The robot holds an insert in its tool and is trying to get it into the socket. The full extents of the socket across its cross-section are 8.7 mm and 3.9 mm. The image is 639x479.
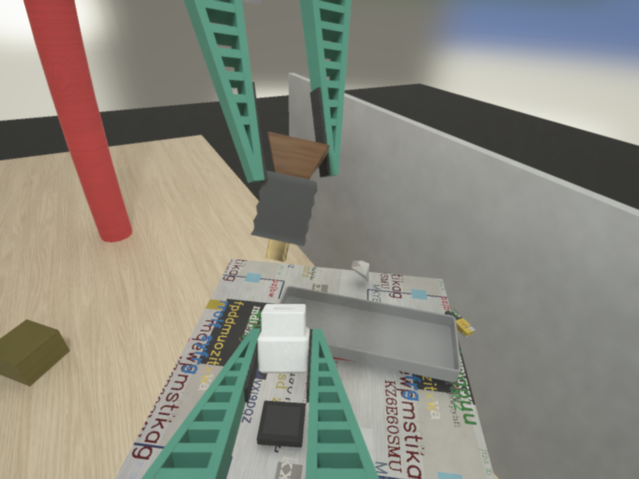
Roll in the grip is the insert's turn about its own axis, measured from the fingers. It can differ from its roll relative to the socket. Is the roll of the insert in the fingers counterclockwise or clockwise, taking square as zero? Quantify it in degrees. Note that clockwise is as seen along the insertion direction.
clockwise, 33°
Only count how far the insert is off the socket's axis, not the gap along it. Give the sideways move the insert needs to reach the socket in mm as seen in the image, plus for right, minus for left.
+3.3 mm
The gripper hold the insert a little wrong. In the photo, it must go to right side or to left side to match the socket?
Right side
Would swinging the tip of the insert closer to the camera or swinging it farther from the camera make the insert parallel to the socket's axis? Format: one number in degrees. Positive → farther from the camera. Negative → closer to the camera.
-2
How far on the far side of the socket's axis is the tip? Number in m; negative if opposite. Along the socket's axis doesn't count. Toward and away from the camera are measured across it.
0.0009
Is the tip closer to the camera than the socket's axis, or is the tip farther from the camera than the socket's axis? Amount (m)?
farther, 0.0009 m
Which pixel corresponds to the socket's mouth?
[284, 308]
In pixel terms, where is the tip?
[275, 259]
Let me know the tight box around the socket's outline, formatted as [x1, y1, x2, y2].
[273, 306, 295, 309]
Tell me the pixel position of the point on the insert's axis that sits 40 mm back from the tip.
[296, 159]
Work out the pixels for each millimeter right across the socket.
2.5
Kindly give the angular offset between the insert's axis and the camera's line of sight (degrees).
79°
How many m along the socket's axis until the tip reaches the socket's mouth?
0.0195 m
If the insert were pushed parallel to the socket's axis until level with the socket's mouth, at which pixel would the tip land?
[276, 307]
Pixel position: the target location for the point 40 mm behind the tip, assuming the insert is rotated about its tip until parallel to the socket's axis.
[274, 156]
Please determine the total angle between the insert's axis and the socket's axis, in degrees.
12°
